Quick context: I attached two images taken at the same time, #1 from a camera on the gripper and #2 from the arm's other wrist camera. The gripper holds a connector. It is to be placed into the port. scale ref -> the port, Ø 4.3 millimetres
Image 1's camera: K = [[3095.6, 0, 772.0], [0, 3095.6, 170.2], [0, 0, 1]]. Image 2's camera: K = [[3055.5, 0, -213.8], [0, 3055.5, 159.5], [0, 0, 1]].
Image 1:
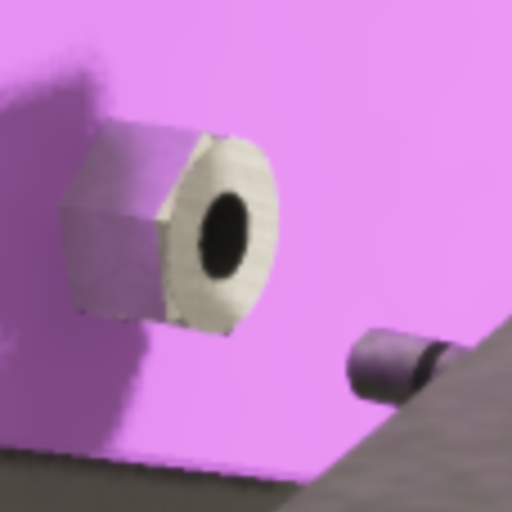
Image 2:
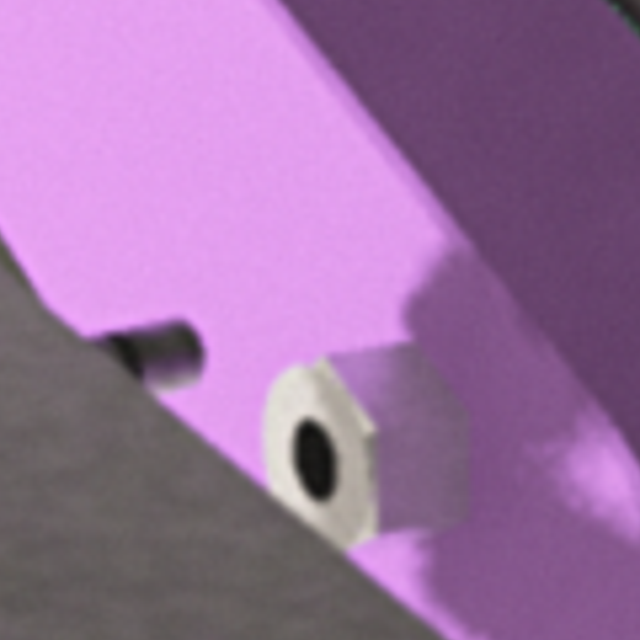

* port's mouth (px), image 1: [223, 236]
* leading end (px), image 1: [362, 361]
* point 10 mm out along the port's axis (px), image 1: [410, 263]
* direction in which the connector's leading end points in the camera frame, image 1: [-0.86, -0.15, 0.49]
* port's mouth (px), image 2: [315, 460]
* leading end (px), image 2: [191, 350]
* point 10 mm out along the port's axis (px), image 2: [135, 493]
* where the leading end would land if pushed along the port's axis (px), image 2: [300, 332]
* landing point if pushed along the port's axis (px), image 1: [251, 343]
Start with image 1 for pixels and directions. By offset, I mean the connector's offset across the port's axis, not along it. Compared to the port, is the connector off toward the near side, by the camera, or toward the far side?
Toward the far side, 3.9 mm.
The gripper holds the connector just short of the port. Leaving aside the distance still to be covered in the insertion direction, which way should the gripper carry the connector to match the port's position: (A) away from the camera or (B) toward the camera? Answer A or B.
B
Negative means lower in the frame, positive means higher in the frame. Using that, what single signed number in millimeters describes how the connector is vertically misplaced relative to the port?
-4.8 mm
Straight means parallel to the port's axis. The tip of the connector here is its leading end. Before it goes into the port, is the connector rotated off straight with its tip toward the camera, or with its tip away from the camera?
It's rotated with its tip away from the camera.
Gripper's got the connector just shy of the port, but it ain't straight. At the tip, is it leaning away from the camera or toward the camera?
Away
